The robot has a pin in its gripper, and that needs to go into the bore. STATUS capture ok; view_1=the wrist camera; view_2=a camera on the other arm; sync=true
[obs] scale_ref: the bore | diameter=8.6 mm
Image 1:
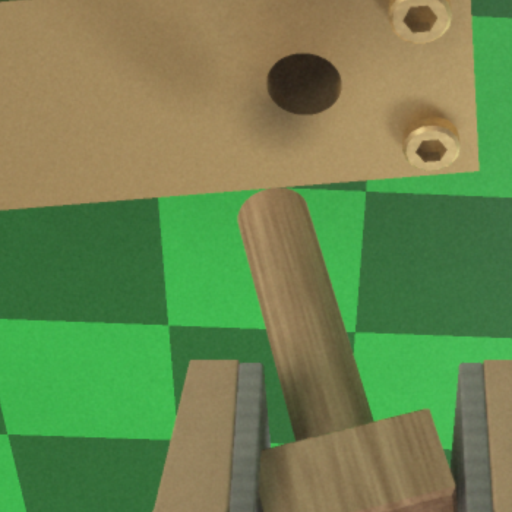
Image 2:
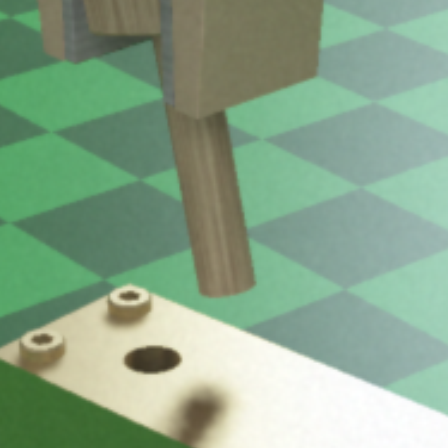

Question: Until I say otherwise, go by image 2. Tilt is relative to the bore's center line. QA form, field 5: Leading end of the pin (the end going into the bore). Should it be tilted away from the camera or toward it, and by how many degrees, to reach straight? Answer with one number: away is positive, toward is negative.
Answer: 10°
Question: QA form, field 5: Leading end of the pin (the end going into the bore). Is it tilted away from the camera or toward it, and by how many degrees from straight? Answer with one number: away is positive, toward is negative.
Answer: -10°
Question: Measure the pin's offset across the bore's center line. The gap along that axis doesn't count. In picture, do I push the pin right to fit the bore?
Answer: No
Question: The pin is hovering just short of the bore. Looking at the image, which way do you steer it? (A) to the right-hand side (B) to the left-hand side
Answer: B
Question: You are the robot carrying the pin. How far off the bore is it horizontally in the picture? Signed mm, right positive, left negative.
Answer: +11.2 mm
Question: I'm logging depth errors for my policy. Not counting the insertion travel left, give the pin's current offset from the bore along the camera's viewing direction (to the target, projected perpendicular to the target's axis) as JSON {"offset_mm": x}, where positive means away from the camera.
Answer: {"offset_mm": 4.4}
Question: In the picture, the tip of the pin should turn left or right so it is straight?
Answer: left
